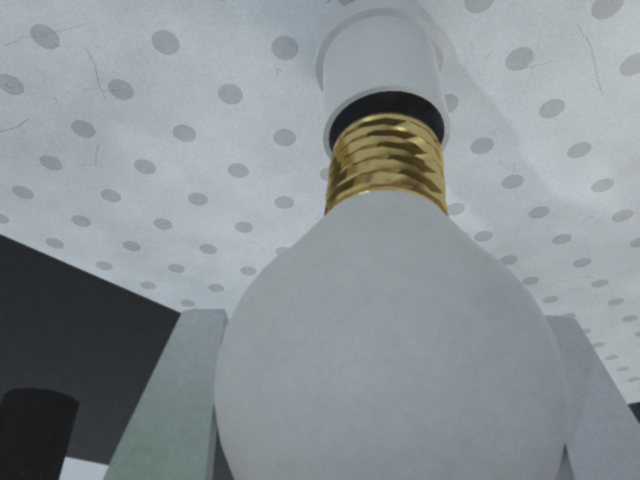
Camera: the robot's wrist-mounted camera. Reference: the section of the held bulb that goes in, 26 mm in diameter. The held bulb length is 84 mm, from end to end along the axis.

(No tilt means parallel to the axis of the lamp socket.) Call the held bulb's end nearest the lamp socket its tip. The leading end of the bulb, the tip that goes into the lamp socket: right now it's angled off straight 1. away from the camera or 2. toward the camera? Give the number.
1
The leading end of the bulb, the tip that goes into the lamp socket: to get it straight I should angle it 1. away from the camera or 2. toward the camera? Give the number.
2
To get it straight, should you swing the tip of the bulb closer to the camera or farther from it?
closer
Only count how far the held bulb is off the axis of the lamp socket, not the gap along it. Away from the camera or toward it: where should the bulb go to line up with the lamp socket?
Toward it
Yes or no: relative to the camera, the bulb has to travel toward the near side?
Yes
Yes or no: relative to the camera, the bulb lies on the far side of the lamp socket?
Yes
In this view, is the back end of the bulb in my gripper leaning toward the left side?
Yes
